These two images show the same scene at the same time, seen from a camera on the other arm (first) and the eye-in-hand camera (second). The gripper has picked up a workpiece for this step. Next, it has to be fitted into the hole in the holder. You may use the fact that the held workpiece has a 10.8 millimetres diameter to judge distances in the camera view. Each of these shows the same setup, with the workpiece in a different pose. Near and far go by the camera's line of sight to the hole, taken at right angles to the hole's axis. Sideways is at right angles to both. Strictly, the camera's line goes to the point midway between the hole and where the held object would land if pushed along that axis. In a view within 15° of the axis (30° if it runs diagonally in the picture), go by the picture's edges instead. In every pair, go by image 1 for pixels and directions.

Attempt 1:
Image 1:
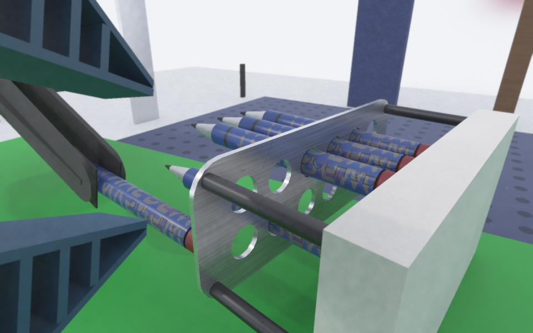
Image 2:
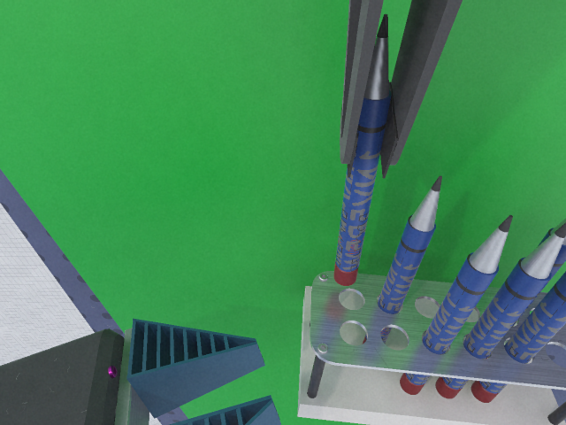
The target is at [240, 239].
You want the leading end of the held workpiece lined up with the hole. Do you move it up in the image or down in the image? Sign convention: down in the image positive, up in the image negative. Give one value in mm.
-7.1
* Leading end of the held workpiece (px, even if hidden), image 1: [216, 249]
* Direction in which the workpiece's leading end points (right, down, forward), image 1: [0.79, 0.29, -0.54]
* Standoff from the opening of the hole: 7.9 mm

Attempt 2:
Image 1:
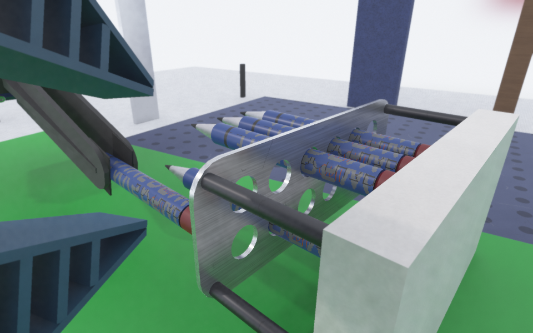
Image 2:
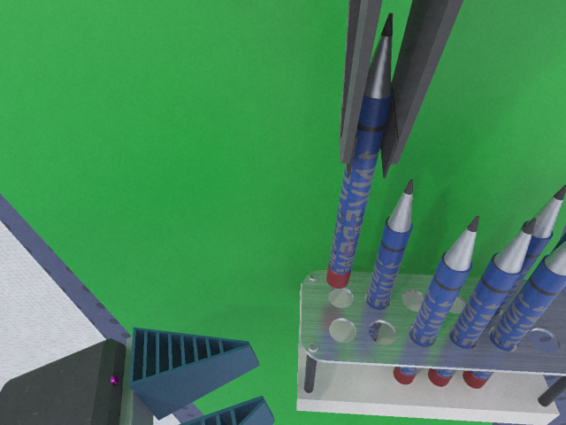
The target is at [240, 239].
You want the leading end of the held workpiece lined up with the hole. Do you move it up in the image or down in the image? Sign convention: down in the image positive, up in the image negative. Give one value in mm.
-2.1
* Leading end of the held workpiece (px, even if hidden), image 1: [209, 228]
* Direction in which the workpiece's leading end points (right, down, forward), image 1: [0.73, 0.26, -0.64]
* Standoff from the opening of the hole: 13.2 mm

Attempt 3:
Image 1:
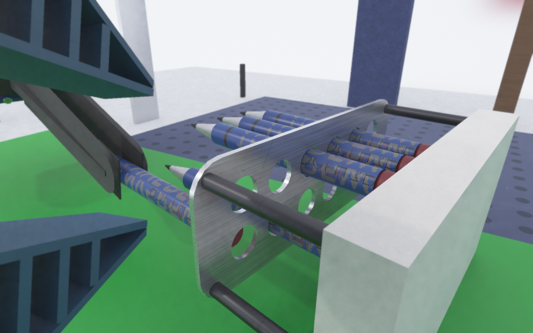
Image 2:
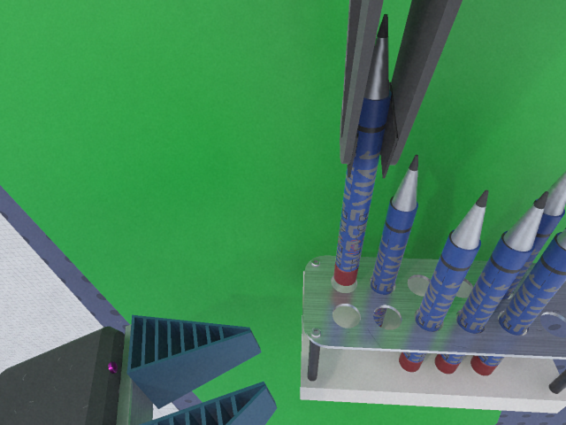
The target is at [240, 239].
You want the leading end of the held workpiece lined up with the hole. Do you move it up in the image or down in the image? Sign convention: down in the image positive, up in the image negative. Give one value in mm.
0.0
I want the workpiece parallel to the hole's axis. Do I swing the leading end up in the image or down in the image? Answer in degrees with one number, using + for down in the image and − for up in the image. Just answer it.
0
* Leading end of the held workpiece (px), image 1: [234, 235]
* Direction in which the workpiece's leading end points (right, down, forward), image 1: [0.75, 0.27, -0.61]
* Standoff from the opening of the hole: 3.4 mm
